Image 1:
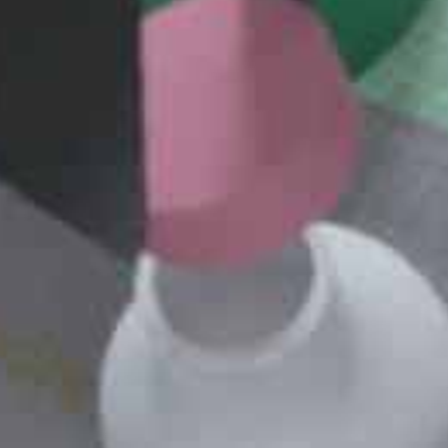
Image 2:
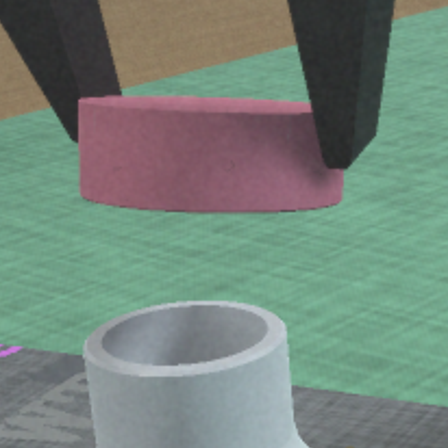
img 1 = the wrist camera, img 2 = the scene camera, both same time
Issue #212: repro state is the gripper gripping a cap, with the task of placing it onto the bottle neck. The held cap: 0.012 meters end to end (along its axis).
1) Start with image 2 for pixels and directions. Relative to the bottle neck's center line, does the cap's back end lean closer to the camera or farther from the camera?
farther

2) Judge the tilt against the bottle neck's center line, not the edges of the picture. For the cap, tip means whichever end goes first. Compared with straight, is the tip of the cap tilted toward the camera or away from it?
The tip is tilted 9° toward the camera.

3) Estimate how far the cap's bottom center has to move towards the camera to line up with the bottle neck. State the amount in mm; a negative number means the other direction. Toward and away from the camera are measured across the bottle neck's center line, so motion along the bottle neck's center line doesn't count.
-4.1

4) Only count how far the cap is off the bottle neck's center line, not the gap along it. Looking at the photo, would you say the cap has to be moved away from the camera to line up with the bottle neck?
Yes

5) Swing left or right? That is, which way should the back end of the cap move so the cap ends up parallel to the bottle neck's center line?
left

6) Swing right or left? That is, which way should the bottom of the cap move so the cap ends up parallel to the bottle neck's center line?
right
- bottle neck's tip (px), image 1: [232, 273]
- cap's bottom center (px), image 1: [232, 155]
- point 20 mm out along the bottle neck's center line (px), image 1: [200, 197]
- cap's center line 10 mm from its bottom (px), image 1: [203, 105]
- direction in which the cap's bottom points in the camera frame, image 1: [0.38, 0.60, 0.70]
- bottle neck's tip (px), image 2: [185, 333]
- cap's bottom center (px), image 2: [213, 197]
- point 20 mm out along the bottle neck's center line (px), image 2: [170, 194]
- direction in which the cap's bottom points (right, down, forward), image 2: [-0.04, 0.98, 0.21]
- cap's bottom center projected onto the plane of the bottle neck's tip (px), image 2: [227, 340]
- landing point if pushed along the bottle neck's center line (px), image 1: [261, 235]

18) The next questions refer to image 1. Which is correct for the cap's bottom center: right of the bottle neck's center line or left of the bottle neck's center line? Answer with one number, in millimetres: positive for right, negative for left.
5.6
